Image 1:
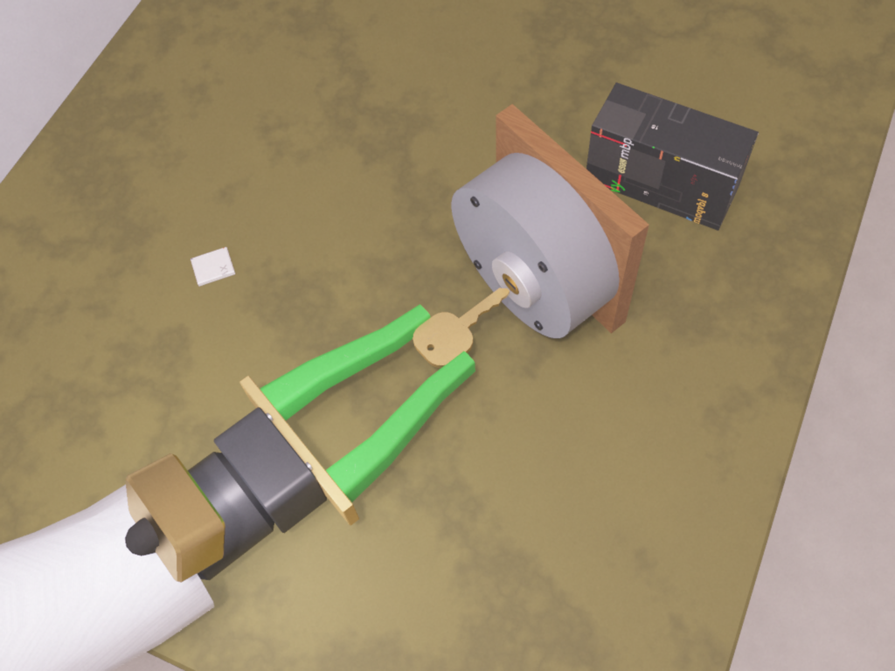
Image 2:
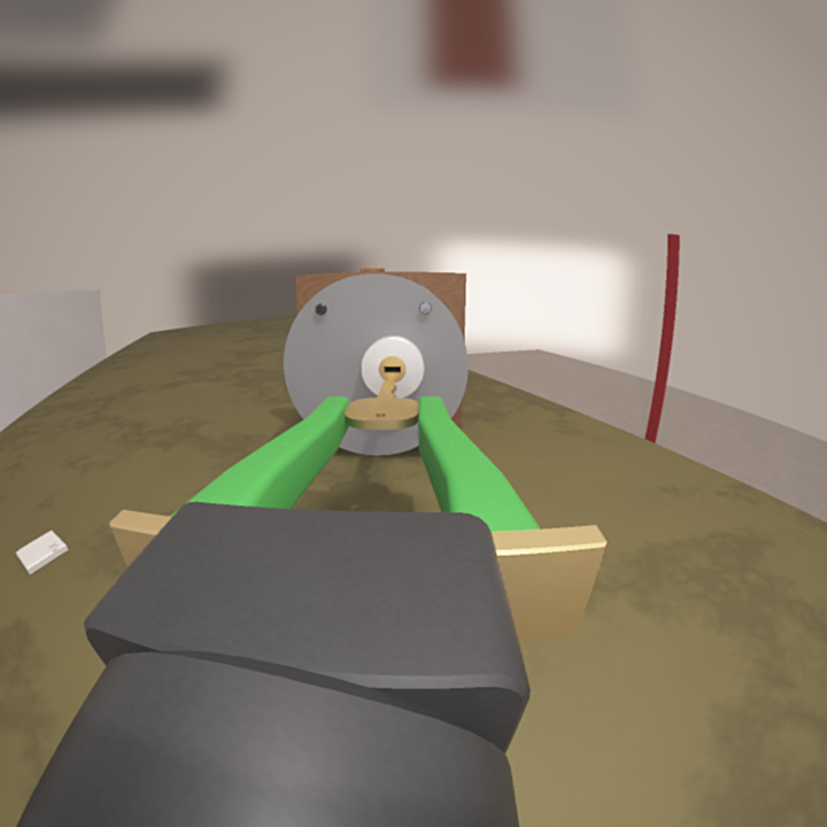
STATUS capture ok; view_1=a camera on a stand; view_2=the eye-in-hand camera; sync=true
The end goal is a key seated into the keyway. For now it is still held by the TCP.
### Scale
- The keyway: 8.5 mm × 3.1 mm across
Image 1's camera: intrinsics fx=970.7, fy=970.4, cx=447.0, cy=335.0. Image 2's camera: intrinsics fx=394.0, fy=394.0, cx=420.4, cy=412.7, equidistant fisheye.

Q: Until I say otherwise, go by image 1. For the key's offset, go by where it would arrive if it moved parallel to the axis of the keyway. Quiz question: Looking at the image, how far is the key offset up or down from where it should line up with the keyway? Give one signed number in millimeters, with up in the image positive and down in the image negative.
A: -2.0 mm
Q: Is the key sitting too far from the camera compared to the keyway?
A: Yes
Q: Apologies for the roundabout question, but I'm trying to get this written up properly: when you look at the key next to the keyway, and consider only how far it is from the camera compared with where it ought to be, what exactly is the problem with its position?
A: It's too far from the camera
